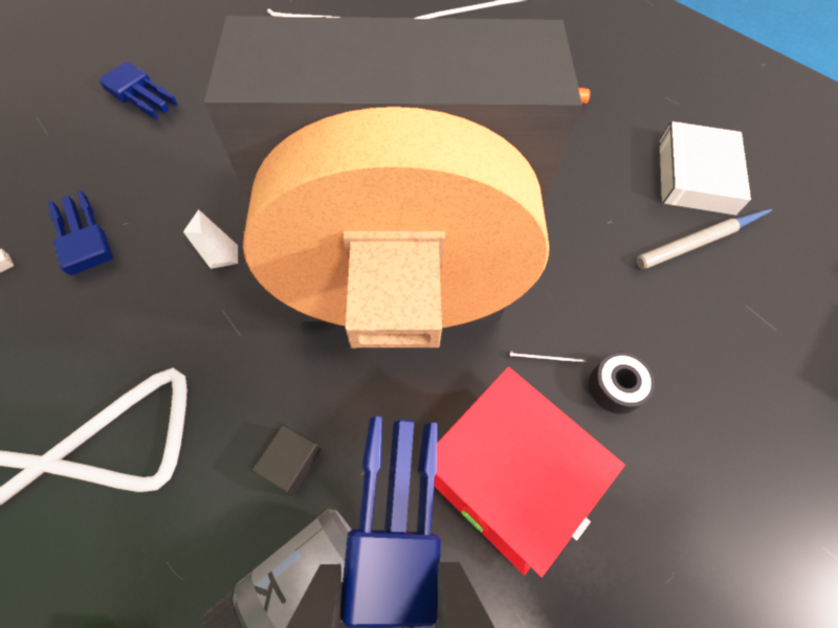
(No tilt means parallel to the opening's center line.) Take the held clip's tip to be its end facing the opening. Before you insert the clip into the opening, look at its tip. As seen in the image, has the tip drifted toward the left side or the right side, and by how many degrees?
The right side, 4 degrees
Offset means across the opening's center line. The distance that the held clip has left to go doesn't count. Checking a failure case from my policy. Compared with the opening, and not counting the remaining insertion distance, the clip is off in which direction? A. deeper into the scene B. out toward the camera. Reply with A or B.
A
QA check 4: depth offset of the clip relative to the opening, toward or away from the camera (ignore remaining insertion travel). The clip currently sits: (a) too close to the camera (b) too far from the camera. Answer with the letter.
b
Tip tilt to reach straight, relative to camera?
8° away from the camera.
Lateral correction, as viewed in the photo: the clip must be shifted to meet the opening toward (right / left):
Left
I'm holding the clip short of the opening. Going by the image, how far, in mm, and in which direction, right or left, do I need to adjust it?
2.8 mm, left
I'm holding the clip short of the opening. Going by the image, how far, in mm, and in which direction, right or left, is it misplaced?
2.8 mm, right
